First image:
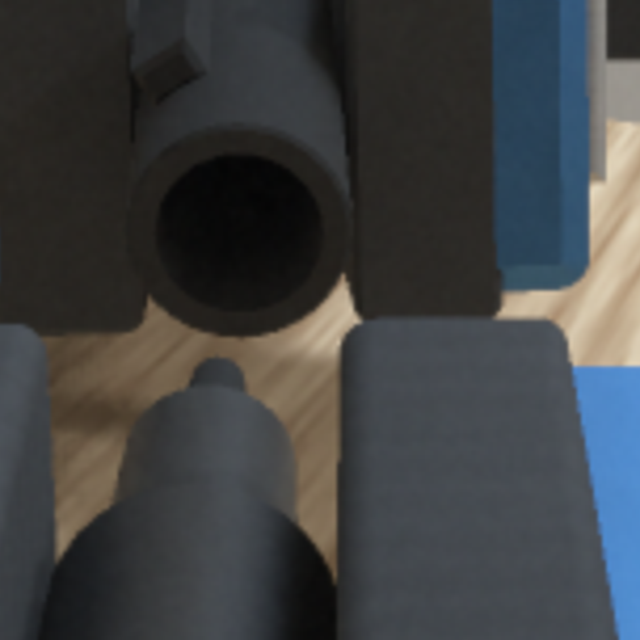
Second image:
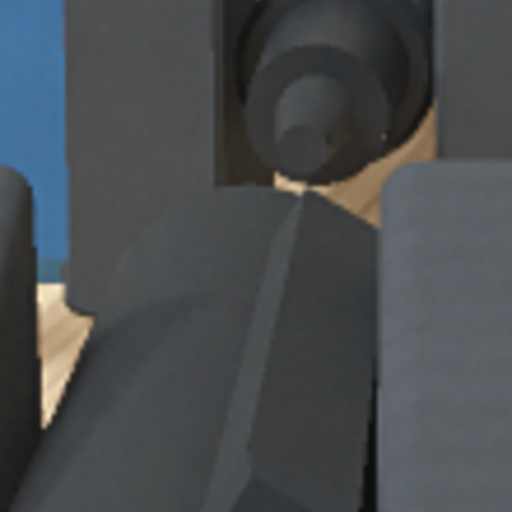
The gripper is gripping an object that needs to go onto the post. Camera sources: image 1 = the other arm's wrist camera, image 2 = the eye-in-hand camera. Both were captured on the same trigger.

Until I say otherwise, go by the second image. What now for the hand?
Move the object 2.4 mm up in the image. Then slide it straight on.

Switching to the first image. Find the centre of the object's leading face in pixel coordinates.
[239, 233]

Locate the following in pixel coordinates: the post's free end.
[217, 381]

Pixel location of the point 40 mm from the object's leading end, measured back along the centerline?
[240, 28]

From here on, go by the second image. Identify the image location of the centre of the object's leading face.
[251, 327]

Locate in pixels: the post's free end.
[302, 149]

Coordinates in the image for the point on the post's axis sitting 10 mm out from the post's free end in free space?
[285, 190]

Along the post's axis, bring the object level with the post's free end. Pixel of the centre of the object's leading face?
[302, 198]

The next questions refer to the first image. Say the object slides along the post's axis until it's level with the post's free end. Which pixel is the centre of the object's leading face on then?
[219, 431]
